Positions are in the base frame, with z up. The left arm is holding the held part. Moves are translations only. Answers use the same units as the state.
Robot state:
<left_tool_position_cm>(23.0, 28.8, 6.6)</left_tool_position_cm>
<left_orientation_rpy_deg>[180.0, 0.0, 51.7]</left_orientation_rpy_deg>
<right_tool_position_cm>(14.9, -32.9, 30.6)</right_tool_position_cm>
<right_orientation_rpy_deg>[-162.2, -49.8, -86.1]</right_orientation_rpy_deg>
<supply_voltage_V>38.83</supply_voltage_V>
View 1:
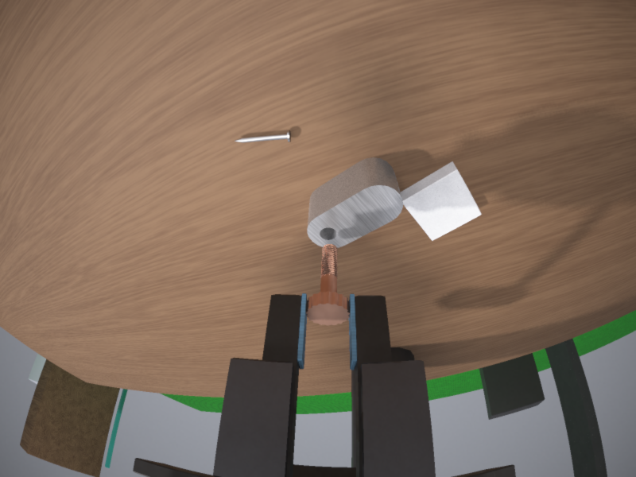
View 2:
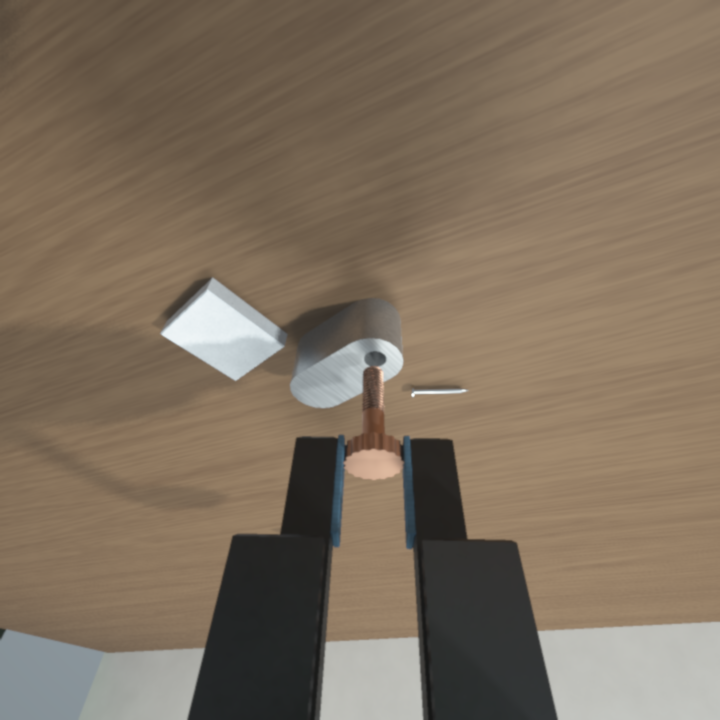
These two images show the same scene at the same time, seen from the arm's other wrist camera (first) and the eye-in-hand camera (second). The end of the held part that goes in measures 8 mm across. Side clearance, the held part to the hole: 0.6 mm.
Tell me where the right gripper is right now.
(14.9, -32.9, 30.6)
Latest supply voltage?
38.83 V
